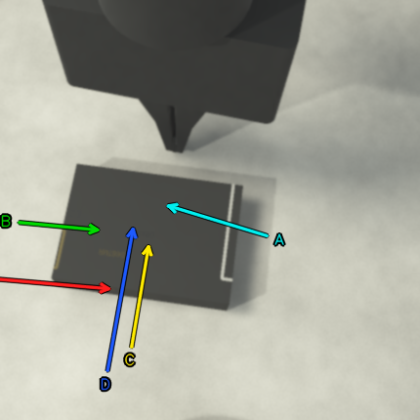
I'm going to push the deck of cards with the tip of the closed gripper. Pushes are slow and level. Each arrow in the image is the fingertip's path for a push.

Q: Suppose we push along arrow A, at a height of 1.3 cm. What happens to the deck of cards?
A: It slides, and turns counterclockwise by about 15° (seen from above).
